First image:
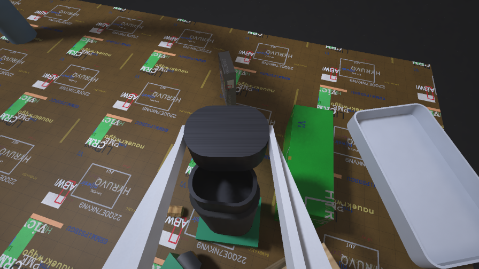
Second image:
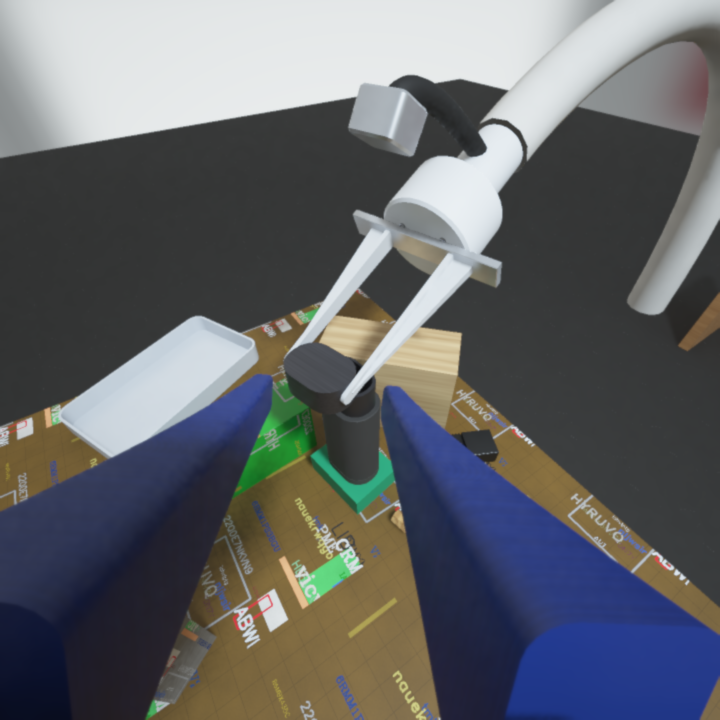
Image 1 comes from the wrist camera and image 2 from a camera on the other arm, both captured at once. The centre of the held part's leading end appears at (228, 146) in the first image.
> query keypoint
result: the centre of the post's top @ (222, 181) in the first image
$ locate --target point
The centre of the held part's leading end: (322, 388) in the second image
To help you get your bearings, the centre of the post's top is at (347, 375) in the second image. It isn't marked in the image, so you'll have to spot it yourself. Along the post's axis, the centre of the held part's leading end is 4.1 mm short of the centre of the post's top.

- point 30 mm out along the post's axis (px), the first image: (218, 162)
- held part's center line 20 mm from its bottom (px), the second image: (319, 367)
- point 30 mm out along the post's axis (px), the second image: (345, 345)
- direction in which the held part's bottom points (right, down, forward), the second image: [0.01, 0.69, 0.72]
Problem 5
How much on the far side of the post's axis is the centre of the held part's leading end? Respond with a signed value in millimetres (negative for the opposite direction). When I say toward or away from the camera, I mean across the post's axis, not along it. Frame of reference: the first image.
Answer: 21.9
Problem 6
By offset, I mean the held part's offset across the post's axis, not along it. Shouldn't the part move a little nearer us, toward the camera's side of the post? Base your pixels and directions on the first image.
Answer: Yes
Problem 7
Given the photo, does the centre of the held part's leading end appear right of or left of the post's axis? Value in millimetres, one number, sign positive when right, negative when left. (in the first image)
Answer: 6.6
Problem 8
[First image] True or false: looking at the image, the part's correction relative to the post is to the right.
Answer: False
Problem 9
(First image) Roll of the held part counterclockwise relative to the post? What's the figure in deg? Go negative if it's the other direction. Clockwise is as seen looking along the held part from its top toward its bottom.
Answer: 7
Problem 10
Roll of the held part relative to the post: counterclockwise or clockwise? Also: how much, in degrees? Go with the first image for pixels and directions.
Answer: counterclockwise, 7 degrees
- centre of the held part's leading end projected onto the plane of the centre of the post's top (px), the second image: (322, 391)
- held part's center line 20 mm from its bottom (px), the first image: (226, 130)
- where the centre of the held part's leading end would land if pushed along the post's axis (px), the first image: (228, 149)
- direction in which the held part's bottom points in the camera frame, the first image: [0.00, 0.51, 0.86]
